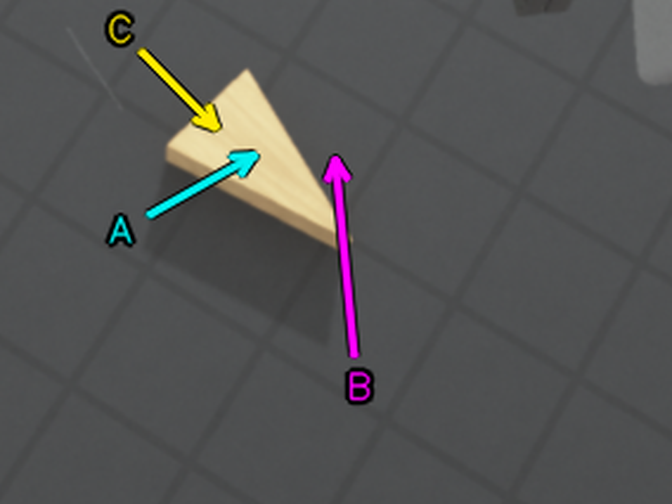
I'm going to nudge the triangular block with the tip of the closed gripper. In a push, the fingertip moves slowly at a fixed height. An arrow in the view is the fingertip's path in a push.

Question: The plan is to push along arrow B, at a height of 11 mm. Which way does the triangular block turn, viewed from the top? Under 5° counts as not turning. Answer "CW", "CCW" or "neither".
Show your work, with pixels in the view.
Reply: The push goes from [354, 354] to [335, 159].
In the view, it goes mostly up.
The center of mass is at [252, 158].
The push's line passes right of the center of mass.
Pushing up, right of the center of mass, turns it counterclockwise.
Answer: CCW
